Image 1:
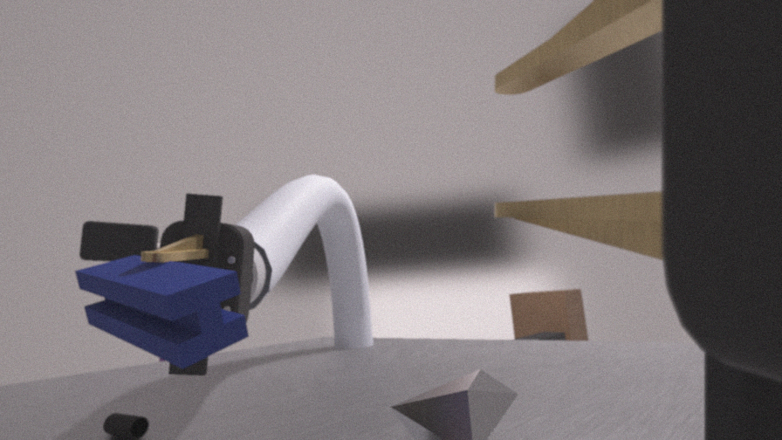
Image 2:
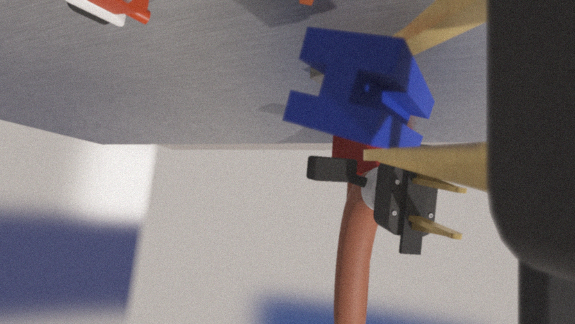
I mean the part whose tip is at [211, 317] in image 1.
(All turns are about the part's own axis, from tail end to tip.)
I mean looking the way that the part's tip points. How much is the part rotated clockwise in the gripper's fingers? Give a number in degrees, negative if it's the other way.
17

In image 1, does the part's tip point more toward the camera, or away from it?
toward

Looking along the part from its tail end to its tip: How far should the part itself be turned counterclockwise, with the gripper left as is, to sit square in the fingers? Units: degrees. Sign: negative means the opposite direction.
17
